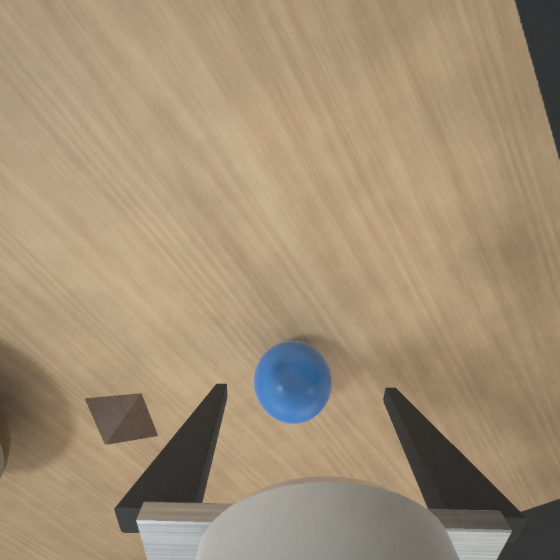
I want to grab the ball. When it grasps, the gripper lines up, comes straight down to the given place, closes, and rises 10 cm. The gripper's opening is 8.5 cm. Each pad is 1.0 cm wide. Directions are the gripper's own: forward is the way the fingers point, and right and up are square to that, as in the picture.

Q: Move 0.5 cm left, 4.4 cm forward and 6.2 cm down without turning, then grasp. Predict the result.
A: It slips out as the fingers close.
